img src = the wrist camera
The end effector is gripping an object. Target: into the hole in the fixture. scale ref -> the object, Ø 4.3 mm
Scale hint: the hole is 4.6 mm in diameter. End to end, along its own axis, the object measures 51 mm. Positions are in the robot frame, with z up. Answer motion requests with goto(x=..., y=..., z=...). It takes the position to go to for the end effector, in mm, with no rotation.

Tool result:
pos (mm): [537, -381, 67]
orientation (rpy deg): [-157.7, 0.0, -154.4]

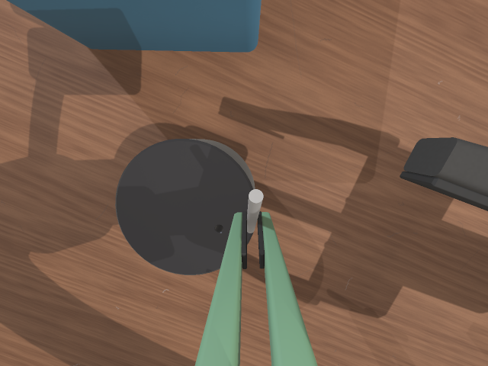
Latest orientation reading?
[-157.7, 0.0, -154.4]
